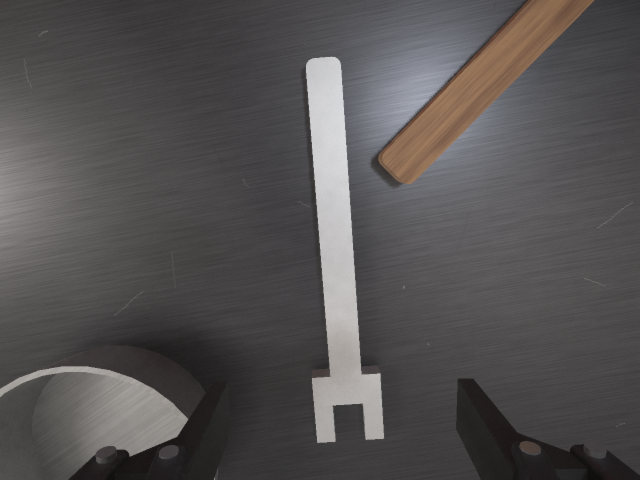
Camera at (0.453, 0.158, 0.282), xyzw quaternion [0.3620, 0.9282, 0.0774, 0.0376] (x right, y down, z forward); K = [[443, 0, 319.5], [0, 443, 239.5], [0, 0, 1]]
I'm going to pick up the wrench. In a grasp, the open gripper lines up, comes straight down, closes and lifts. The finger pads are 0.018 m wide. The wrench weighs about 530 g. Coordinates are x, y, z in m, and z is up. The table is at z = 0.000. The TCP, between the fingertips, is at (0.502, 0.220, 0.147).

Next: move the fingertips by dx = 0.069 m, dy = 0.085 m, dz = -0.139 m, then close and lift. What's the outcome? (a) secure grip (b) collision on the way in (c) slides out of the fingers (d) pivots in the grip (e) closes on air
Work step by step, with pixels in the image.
Open fingertips: (288, 444) and (398, 443)
Their height above the table: 0.009 m
Way in: clear.
The fingers overlap it by 0.003 m from their tips.
Width at the pads: 0.044 m
Once gripped, the pads press on it head-on.
Weight: about 530 g
Center of mass: (338, 278), 0.109 m horizontally from the middle of where it's gripped
That's more twist than the pads can resist.
Answer: d

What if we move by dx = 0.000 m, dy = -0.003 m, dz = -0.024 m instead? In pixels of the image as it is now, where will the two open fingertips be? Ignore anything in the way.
(236, 368) and (433, 365)

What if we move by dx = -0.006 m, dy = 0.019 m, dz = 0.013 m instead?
(276, 459) and (523, 456)

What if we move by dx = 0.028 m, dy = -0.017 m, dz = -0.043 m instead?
(177, 367) and (351, 365)

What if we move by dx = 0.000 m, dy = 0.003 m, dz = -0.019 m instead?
(246, 386) and (448, 383)
